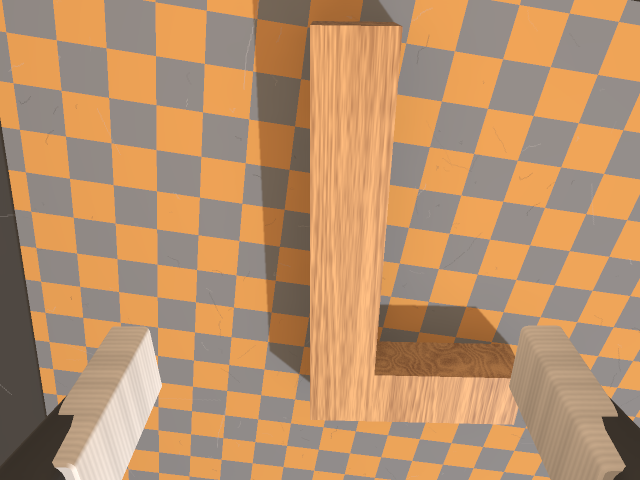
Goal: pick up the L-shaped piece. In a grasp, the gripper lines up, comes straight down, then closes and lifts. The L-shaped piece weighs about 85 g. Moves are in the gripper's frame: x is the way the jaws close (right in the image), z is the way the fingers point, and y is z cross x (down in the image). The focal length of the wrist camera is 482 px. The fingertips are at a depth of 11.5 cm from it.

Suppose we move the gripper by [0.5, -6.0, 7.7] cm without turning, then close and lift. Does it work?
Yes.

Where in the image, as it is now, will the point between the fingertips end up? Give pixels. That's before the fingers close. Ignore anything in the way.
[346, 50]

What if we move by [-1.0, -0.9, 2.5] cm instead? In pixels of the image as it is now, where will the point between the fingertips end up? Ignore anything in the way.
[296, 270]

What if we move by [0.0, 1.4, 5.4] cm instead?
[333, 285]

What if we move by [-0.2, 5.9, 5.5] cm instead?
[327, 379]

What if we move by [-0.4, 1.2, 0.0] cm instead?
[317, 396]

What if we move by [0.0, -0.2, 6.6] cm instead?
[332, 228]
